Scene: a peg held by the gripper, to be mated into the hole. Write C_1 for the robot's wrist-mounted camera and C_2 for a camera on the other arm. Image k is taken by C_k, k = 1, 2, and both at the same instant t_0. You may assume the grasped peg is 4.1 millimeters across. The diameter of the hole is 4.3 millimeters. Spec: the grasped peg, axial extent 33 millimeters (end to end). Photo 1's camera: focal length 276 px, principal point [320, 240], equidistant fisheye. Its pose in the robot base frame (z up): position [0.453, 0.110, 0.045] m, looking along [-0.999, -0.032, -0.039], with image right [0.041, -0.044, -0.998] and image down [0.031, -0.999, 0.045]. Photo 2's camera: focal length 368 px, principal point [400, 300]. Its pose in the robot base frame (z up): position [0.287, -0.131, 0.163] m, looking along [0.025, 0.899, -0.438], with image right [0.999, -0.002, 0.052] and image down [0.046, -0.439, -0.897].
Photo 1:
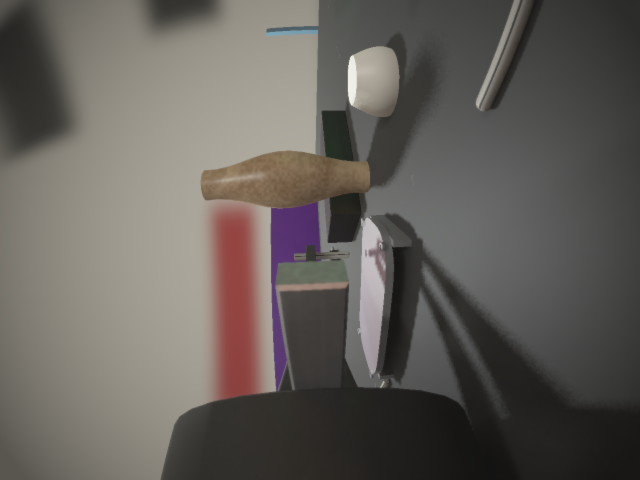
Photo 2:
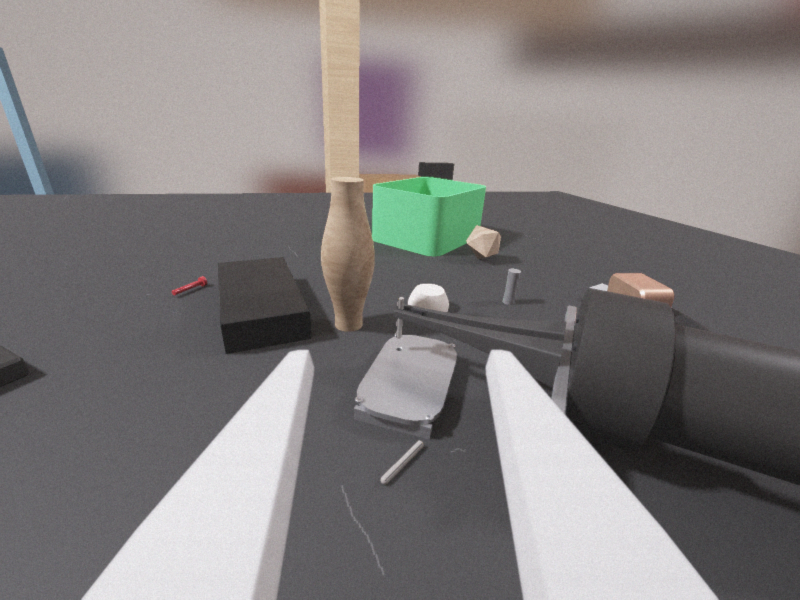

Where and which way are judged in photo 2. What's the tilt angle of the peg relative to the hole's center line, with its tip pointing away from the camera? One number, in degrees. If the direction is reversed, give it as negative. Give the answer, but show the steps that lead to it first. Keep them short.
Tip at [398, 338]
30 mm back along its center line: [400, 301]
If it were straight, that would be at [400, 301]
The difference has a component of 0.0 px further from the camera
At about 0.64 px/mm, that's 0.0 / 0.64 = 0.0 mm
Its rear end leans asin(0.0 / 30) = 0° that way
Final answer: 0
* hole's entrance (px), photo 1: [365, 253]
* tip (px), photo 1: [350, 254]
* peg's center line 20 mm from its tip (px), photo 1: [315, 256]
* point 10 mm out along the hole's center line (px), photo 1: [348, 254]
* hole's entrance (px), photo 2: [399, 348]
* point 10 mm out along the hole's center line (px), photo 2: [399, 337]
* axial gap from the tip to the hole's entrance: 9.1 mm
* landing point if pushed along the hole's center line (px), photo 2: [398, 349]
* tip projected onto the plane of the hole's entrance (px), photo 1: [365, 253]
